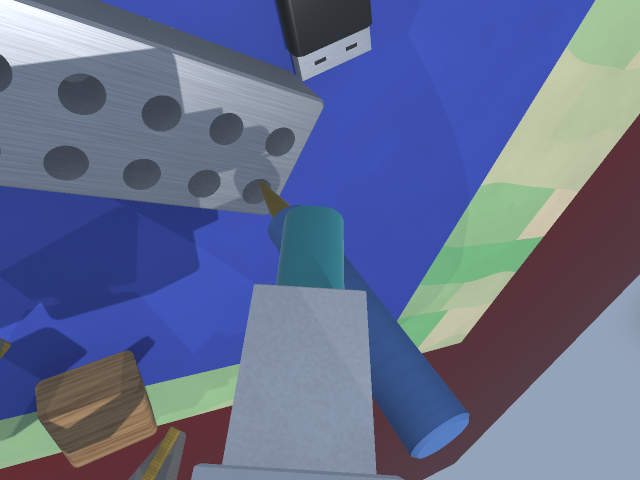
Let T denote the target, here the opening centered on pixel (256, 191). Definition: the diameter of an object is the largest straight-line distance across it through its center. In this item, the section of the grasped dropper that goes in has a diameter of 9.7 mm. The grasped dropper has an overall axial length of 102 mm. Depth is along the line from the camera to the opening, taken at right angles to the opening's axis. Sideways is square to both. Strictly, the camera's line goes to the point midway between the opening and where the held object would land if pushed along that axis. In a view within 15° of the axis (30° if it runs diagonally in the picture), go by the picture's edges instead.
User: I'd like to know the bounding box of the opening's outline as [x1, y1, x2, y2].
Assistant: [242, 178, 271, 204]

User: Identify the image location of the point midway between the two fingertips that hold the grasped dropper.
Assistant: [311, 255]

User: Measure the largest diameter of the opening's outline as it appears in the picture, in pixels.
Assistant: 31 px

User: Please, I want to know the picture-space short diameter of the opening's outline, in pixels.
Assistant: 23 px

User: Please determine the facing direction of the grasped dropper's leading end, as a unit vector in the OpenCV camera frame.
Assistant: [-0.46, -0.62, 0.63]

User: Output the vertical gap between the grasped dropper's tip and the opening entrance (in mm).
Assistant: 9.4 mm

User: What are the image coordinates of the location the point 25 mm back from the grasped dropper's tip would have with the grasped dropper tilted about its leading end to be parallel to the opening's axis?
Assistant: [291, 226]

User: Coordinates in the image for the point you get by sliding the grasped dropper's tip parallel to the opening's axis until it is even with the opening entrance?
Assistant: [251, 170]

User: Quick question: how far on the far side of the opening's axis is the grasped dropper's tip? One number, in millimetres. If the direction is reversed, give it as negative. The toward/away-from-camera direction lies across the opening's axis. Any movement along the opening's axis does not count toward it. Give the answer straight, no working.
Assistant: -10.7
